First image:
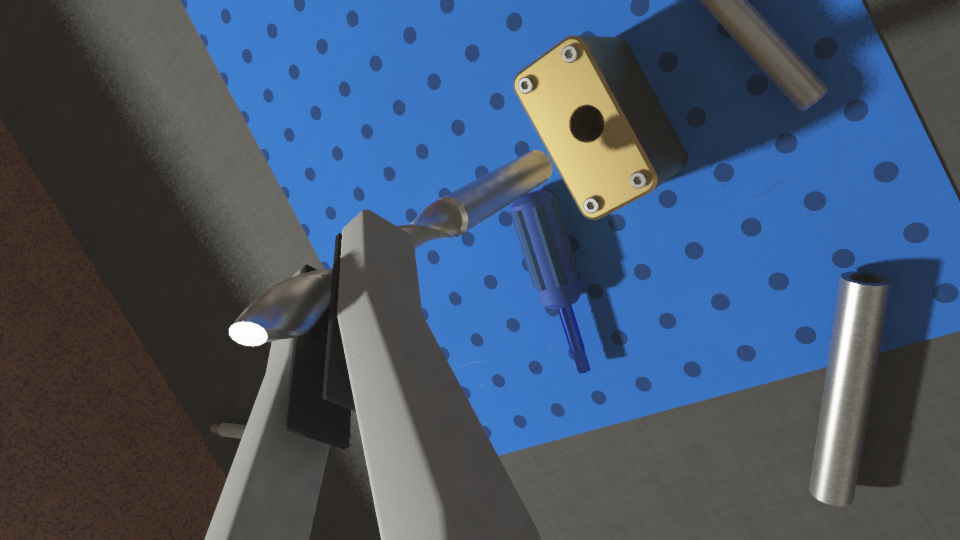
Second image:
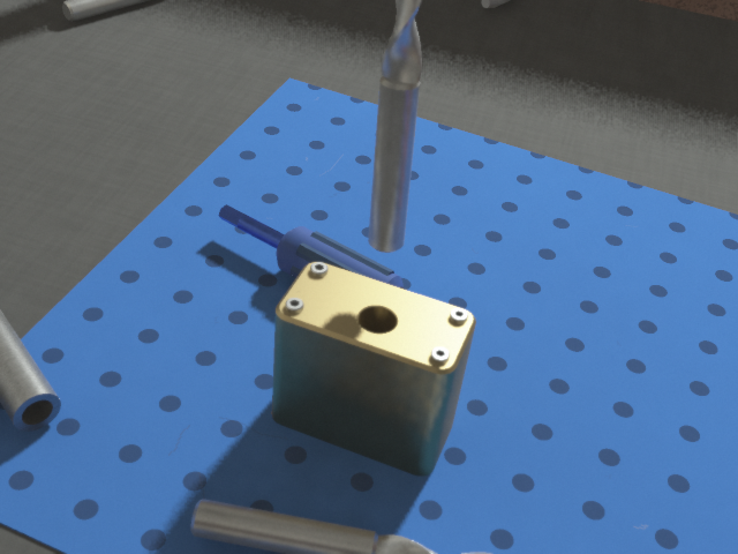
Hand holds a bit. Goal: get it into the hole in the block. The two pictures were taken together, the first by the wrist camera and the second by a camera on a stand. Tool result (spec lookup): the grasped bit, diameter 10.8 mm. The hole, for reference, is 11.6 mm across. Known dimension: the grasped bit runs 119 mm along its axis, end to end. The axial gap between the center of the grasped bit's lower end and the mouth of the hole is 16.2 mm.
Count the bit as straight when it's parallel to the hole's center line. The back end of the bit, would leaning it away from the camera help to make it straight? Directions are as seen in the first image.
No
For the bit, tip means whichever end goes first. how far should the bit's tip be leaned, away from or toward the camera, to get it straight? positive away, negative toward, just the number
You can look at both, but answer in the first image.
+4°
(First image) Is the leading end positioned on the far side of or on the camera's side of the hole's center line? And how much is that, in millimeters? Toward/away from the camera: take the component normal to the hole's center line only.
14 mm to the far side
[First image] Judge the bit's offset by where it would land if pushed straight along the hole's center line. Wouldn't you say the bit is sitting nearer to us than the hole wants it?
No
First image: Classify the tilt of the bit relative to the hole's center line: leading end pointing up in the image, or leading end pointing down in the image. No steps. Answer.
Up
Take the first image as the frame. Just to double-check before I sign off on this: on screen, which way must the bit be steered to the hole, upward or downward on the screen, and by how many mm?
Upward, 8 mm
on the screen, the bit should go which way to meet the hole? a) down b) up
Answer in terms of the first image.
b
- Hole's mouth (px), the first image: x=586, y=123
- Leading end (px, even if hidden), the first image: x=538, y=166
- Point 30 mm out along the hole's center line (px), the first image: x=551, y=134
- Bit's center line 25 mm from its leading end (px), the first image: x=501, y=187
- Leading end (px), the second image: x=385, y=244
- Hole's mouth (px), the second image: x=377, y=319
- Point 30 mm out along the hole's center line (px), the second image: x=388, y=241
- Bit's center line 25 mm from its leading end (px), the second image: x=392, y=171
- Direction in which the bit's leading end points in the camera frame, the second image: [-0.06, 0.81, 0.58]
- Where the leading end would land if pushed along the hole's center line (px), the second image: x=380, y=284
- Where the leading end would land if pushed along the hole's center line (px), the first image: x=557, y=158
